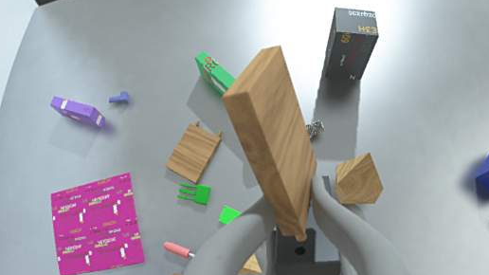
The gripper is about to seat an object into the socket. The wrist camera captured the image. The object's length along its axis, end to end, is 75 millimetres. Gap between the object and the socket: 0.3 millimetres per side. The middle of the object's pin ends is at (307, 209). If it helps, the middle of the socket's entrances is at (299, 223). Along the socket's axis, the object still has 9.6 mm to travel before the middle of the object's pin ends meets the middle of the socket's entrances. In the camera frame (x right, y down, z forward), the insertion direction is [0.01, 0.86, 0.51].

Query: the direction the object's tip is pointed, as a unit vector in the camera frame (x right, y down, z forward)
[0.25, 0.83, 0.49]

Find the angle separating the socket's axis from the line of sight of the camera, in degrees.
43°

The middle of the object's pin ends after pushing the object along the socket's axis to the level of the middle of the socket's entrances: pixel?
(307, 222)

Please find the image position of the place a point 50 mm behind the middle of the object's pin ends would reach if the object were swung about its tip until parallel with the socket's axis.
(305, 119)

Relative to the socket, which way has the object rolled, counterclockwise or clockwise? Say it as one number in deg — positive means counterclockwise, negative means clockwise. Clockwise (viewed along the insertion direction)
-10

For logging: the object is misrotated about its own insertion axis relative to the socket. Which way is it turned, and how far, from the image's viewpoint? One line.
clockwise 10 degrees

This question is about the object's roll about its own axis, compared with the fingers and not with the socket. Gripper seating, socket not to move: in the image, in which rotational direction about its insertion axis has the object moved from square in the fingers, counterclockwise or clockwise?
Clockwise

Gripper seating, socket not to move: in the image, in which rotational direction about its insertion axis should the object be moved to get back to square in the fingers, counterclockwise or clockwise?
Counterclockwise

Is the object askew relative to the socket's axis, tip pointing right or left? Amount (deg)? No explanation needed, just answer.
Right, 14°

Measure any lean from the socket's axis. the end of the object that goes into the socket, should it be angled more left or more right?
left

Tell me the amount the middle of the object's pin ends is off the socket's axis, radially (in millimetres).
4.1 mm
